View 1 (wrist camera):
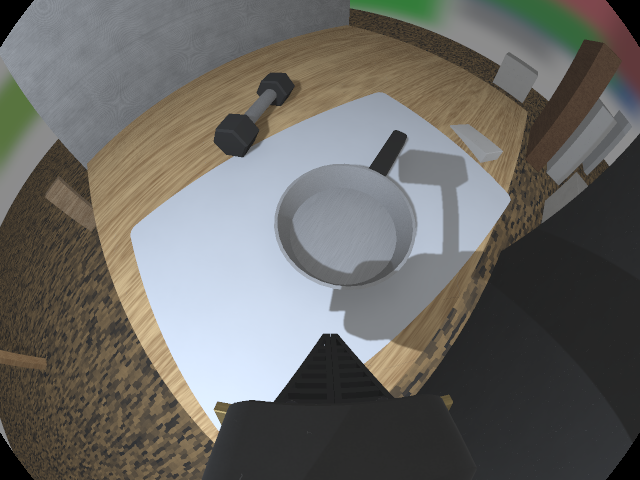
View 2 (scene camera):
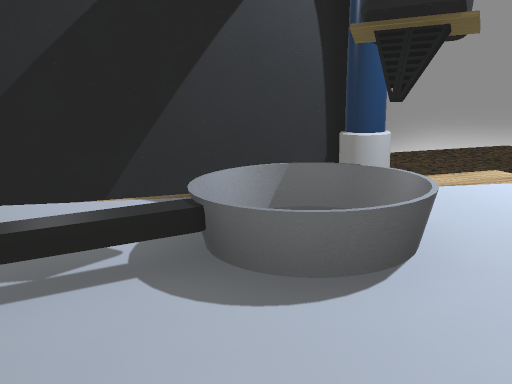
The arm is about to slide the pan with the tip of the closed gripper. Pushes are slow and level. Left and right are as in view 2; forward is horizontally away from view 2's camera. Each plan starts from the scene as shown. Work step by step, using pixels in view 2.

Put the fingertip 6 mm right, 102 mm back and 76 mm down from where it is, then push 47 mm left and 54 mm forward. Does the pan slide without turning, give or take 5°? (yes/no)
Center of mass: (298, 220)
Path: (451, 229) to (355, 208)
Looking along the push, its line passes 63 mm right of the center of mass.
Pushing on the right turns it counterclockwise.
Answer: no

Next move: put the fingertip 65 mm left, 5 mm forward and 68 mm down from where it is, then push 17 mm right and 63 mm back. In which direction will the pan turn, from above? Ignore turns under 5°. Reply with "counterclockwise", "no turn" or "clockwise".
Center of mass: (298, 220)
Path: (313, 184) to (348, 202)
Looking along the push, its line passes 46 mm left of the center of mass.
Pushing on the left turns it clockwise.
Answer: clockwise

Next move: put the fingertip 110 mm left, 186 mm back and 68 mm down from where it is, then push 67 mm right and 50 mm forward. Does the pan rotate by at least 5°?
Center of mass: (298, 220)
Path: (262, 275) to (387, 235)
Looking along the push, its line passes 60 mm right of the center of mass.
Pushing on the right turns it counterclockwise.
Answer: Yes.

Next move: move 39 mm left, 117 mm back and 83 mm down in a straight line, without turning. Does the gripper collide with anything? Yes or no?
Path of the gripper's tip: (395, 100) to (383, 250)
Height above the table: 83 mm to -1 mm
After 120 mm, a finger hits the pan at (421, 177).
Answer: Yes

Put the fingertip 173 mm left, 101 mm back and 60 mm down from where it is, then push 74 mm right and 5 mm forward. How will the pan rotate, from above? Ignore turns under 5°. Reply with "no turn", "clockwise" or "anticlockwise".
Center of mass: (298, 220)
Path: (157, 210) to (278, 206)
Looking along the push, its line passes 3 mm right of the center of mass.
That leaves almost no lever to turn it.
Answer: no turn
